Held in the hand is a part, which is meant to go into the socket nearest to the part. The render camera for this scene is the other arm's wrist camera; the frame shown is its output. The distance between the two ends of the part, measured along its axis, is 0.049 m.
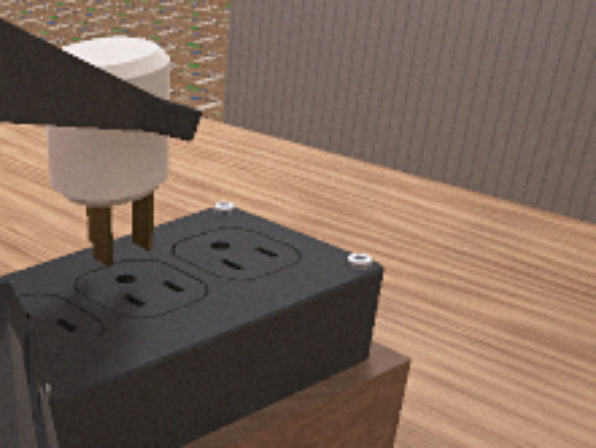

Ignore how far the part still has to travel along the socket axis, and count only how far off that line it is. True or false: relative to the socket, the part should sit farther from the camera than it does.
False

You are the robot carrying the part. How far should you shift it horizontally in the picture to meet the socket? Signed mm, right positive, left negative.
+7.6 mm
